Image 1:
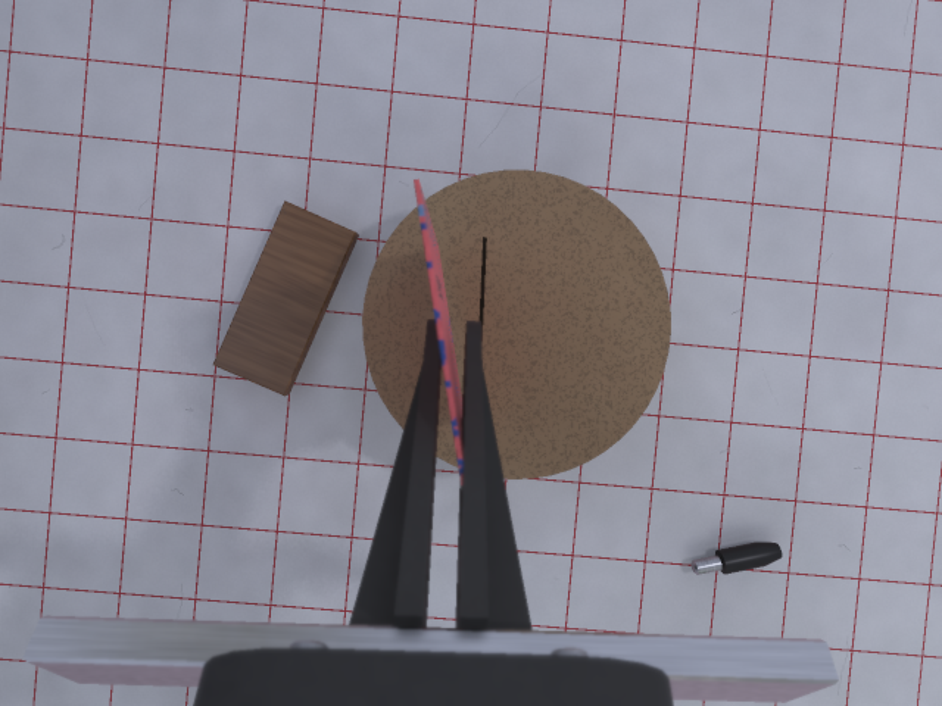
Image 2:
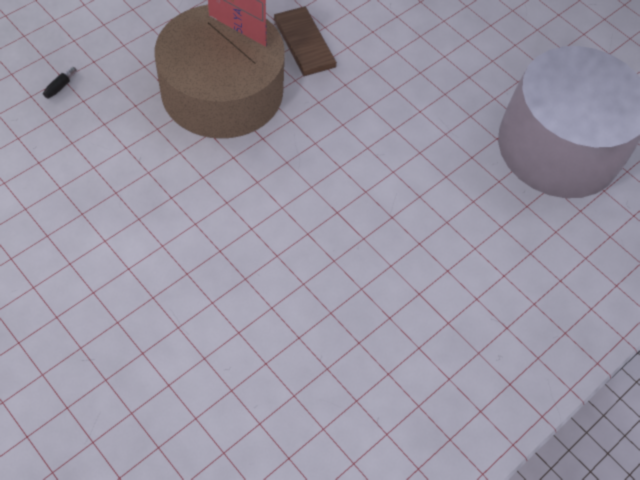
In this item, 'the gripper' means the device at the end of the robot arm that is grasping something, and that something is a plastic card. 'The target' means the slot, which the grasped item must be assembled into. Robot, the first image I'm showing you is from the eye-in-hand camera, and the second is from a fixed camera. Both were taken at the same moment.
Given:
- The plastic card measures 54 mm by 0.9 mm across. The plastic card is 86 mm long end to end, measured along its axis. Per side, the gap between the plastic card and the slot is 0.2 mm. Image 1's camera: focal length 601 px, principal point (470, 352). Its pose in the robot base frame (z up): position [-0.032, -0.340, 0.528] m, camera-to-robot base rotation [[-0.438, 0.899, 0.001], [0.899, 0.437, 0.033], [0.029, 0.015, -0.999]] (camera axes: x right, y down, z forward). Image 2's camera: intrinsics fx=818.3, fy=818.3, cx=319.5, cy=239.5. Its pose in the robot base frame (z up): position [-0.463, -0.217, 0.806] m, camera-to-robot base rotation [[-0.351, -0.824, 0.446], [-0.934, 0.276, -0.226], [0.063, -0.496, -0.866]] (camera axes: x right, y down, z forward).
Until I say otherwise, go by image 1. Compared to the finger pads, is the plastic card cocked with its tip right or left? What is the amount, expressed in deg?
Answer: 1° right

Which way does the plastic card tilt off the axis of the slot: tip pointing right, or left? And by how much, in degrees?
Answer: 1° right

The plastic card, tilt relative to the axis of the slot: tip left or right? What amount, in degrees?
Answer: 1° right

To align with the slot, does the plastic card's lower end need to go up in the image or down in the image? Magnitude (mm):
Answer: 3 mm up

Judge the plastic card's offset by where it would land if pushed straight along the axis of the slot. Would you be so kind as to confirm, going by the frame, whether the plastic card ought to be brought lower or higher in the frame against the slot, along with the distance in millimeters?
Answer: Higher, 3 mm

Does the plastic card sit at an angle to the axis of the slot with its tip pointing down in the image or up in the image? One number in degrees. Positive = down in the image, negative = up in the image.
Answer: -2

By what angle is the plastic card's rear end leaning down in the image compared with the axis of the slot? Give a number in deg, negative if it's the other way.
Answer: +2

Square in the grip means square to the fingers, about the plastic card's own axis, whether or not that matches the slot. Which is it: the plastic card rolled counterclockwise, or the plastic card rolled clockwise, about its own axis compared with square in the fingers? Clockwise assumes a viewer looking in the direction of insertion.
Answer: Counterclockwise

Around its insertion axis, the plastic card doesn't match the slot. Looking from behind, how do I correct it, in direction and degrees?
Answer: Clockwise by 11°

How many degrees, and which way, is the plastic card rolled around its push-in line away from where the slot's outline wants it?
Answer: 11° counterclockwise.
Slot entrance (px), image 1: (481, 324)
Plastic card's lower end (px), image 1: (450, 334)
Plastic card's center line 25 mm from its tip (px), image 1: (449, 336)
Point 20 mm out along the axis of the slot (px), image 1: (484, 321)
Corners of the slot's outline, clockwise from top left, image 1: (482, 240), (486, 240), (479, 407), (475, 407)
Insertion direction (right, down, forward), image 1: [-0.03, -0.02, 1.00]
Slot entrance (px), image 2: (231, 42)
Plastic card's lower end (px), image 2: (237, 30)
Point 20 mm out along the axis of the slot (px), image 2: (230, 23)
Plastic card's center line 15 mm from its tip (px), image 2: (236, 15)
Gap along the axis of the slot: 4 mm
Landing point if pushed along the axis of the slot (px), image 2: (237, 34)
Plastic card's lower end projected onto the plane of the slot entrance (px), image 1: (450, 334)
